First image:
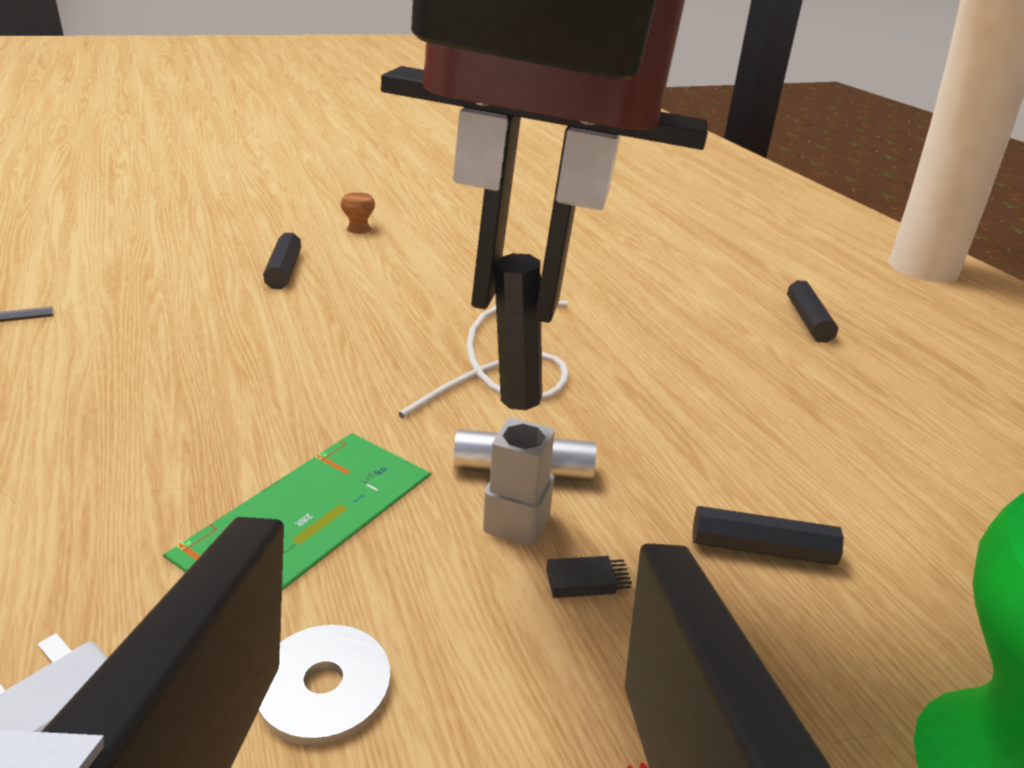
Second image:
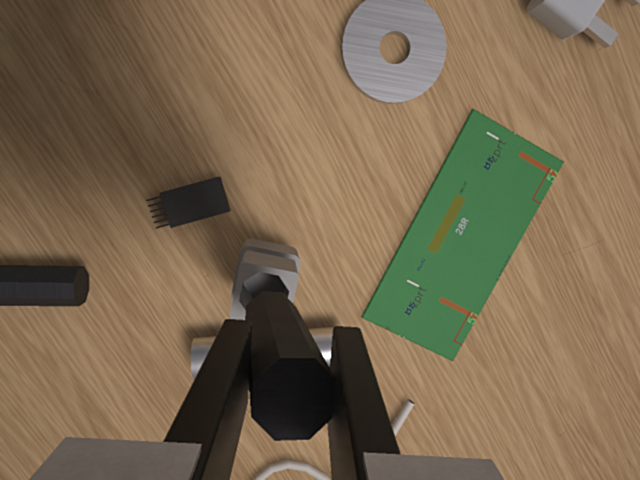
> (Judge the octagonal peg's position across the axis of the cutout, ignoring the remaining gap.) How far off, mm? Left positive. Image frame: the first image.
2 mm
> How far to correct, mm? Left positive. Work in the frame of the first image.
-2 mm
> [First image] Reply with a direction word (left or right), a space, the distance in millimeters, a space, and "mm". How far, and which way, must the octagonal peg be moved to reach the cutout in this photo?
right 2 mm
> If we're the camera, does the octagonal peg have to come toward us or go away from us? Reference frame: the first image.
toward us
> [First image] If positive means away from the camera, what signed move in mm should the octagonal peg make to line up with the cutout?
-2 mm
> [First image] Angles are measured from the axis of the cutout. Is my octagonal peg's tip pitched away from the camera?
Yes.
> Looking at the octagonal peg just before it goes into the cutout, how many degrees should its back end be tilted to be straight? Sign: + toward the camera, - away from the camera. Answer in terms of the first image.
-2°
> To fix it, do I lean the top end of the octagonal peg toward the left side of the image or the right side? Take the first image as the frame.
Right side
